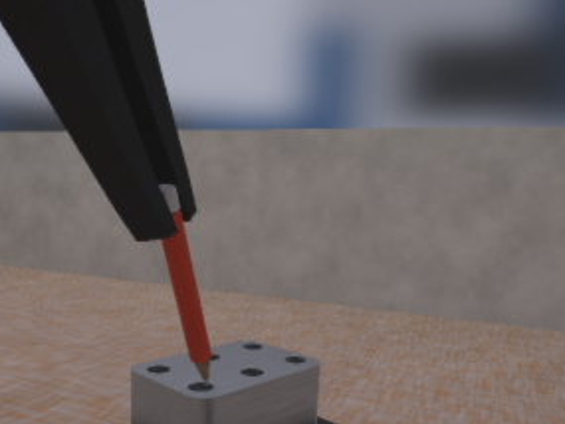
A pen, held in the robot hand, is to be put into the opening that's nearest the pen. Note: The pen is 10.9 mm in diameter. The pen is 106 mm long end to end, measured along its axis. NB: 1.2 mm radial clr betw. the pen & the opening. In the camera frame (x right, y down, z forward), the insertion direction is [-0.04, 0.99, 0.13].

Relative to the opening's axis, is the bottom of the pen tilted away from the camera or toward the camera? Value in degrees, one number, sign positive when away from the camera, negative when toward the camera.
21
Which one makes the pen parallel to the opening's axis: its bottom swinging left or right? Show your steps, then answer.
Bottom at [207, 385]
50 mm back along its center line: [188, 302]
If it were straight, that would be at [210, 287]
The difference has a component of 20.7 px left
At about 2.11 px/mm, that's 20.7 / 2.11 = 9.8 mm
Its rear end leans asin(9.8 / 50) = 11° that way, so its bottom points right
So: Left
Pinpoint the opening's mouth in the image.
[200, 387]
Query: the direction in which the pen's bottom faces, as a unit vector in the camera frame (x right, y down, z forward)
[0.12, 0.87, 0.48]
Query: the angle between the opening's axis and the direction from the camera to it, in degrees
70°
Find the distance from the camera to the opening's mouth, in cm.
29.0 cm
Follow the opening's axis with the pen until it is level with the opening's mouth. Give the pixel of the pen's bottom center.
[207, 390]
